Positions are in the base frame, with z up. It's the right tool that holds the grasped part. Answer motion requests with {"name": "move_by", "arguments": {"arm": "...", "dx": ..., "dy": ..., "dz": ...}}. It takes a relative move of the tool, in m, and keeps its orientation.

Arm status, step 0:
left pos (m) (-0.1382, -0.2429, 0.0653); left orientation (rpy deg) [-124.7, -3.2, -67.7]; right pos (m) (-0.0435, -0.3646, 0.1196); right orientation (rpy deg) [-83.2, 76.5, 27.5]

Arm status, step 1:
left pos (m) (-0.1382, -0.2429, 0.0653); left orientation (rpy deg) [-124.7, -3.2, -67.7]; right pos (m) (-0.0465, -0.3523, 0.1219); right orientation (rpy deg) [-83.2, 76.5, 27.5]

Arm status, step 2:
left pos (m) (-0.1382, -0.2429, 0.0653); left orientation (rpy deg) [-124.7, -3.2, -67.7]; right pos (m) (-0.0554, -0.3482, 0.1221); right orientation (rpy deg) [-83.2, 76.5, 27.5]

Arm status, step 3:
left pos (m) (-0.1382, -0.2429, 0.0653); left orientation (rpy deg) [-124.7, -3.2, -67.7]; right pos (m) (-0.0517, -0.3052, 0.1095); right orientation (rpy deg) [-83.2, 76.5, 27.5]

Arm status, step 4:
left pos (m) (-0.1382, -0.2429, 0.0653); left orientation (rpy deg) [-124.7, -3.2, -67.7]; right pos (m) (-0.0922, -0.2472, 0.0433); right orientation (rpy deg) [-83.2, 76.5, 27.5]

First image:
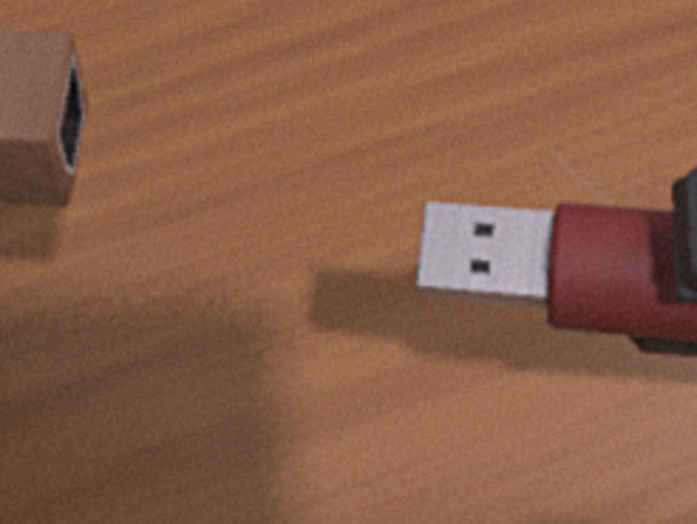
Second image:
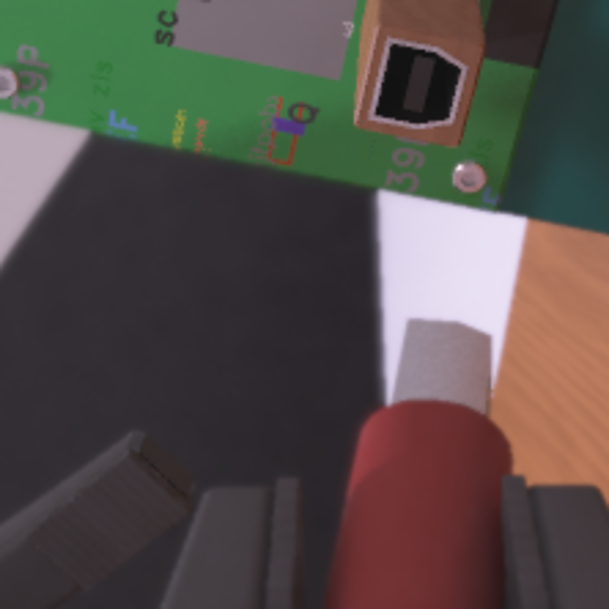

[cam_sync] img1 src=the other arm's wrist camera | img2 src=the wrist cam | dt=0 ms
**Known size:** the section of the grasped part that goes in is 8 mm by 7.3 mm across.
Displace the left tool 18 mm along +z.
{"name": "move_by", "arguments": {"arm": "left", "dx": 0.0000, "dy": 0.0000, "dz": 0.0180}}

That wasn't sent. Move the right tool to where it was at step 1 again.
{"name": "move_by", "arguments": {"arm": "right", "dx": 0.0457, "dy": -0.1051, "dz": 0.0786}}

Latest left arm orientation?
[-124.7, -3.2, -67.7]
